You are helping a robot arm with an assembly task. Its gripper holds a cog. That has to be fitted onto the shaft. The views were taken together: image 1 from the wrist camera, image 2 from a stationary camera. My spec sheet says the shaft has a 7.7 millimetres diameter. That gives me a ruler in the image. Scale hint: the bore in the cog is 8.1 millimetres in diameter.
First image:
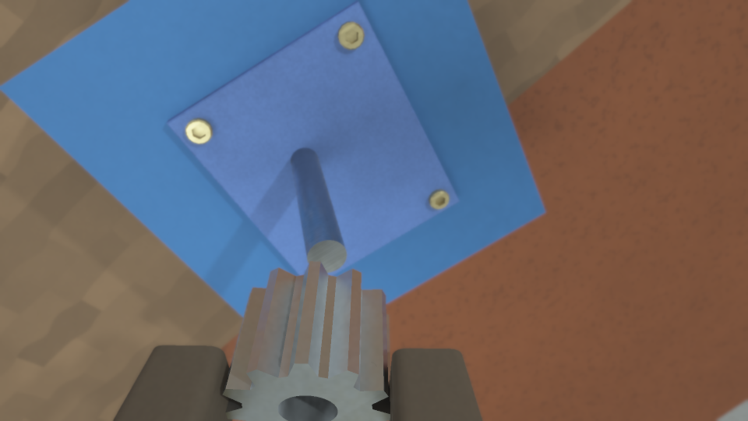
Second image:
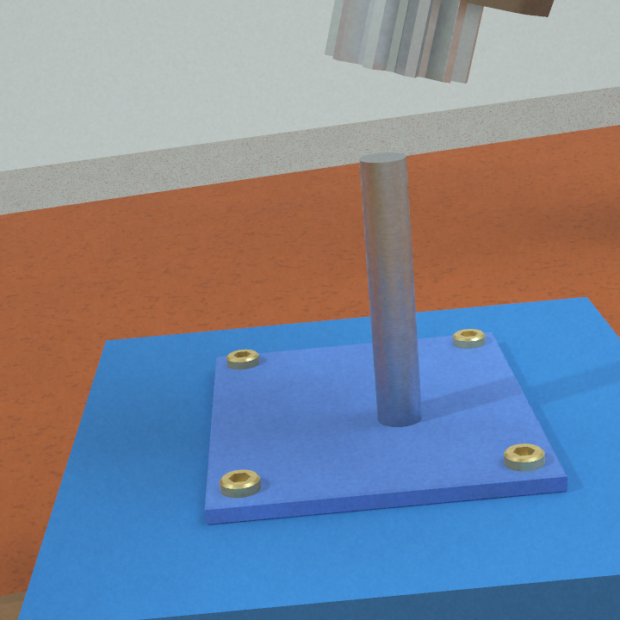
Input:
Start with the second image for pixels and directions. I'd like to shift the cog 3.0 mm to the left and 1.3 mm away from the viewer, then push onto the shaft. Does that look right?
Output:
Not yet. Tilt the cog's tail end 15° to the left and 3° toward the viewer, pivoting on its leading end. Then make that move, and guide it straight on.
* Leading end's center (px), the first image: (319, 310)
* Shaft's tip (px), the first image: (327, 256)
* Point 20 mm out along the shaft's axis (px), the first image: (344, 332)
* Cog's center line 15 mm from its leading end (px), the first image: (309, 398)
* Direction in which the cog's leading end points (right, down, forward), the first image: [0.00, -0.63, 0.77]
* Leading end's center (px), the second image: (396, 67)
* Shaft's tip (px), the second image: (382, 157)
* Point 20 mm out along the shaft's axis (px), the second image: (374, 31)
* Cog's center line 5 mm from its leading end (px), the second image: (402, 36)
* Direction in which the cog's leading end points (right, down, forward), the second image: [-0.19, 0.95, 0.27]
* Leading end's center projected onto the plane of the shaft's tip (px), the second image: (401, 157)
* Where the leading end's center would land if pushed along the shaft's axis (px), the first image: (310, 259)
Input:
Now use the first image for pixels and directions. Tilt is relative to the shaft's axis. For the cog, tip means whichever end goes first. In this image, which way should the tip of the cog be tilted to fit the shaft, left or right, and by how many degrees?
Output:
Left, 13 degrees
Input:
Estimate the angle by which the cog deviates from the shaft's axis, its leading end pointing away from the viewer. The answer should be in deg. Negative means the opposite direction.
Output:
-8
